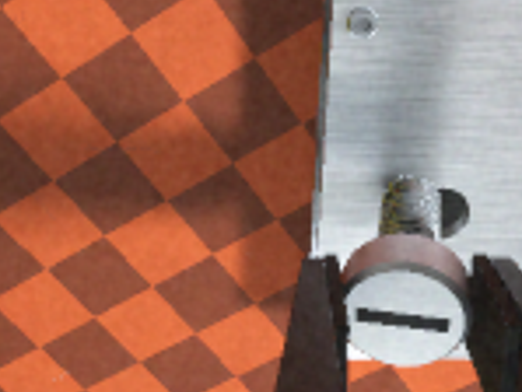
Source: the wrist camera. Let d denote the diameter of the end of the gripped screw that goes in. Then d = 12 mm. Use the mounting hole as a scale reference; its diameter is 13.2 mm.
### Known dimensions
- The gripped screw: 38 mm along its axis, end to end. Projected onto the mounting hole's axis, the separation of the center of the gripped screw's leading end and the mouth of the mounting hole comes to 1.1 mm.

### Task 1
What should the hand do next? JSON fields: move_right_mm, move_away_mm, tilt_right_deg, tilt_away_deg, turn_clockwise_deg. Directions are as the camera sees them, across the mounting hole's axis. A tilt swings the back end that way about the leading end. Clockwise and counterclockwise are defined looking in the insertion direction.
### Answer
{"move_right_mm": 4.5, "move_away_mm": 6.3, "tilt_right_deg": 9, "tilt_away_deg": 4, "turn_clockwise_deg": 0}

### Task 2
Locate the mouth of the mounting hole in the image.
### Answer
(438, 214)

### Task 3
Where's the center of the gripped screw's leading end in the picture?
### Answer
(411, 199)

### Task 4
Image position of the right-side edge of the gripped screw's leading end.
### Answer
(438, 194)

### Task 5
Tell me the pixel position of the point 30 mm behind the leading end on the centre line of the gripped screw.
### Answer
(404, 289)

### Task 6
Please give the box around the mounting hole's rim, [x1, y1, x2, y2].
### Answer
[406, 188, 470, 240]

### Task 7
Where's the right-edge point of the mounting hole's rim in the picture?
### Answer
(469, 206)

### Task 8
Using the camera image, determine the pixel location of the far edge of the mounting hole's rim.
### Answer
(444, 239)

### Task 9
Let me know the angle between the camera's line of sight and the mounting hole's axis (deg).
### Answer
35°

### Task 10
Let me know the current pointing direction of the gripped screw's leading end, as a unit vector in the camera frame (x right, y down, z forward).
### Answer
[0.17, -0.54, 0.83]

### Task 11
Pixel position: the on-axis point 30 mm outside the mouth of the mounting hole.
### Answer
(465, 307)

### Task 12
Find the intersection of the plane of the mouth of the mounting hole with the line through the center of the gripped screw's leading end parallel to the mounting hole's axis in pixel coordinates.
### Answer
(410, 196)

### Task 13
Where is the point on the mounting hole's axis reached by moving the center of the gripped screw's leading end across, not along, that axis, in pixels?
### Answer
(439, 217)
